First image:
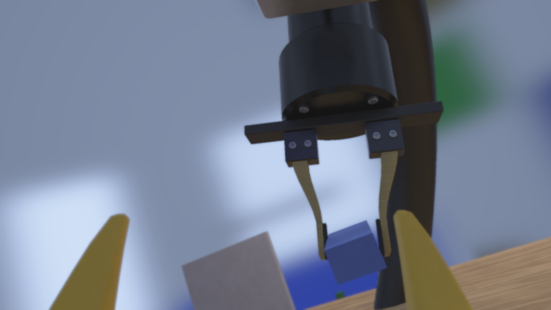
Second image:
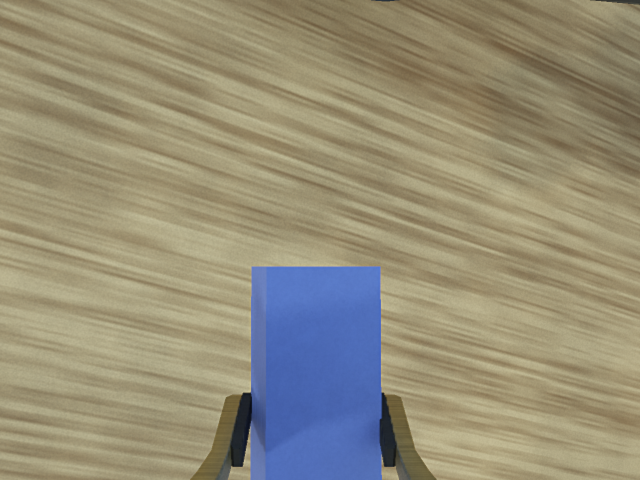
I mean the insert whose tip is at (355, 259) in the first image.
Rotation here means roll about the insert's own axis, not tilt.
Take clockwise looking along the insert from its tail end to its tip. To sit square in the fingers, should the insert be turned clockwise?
No
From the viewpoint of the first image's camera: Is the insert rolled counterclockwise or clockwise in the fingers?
Counterclockwise
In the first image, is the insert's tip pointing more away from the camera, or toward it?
Toward
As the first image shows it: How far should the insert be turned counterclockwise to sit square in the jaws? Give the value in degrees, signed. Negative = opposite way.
-16
